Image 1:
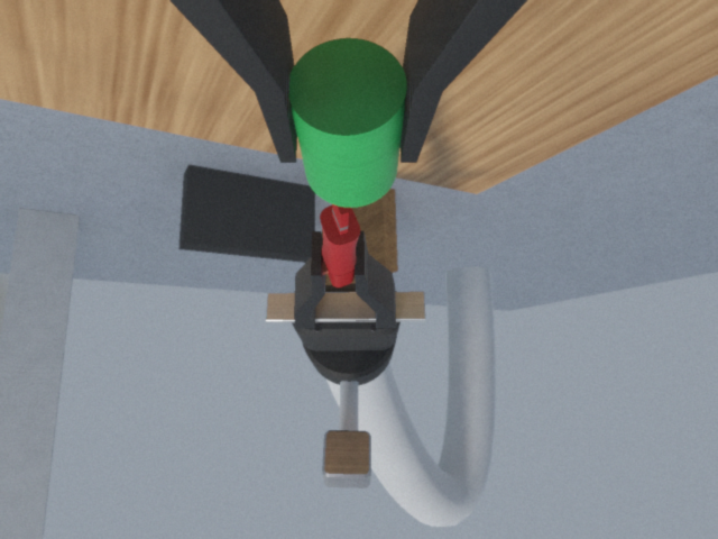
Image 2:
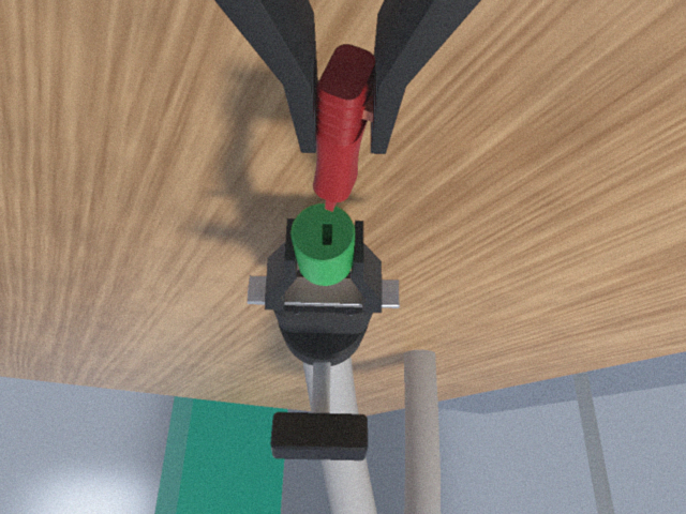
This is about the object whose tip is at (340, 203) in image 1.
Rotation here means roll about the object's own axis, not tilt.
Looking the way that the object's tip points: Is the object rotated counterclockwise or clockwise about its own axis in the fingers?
clockwise
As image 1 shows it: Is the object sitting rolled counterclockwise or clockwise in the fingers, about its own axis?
counterclockwise
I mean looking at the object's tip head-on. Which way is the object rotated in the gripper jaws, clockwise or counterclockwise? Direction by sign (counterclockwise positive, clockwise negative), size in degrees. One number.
21
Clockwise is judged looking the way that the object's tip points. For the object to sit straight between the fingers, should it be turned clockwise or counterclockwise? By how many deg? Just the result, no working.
21° counterclockwise
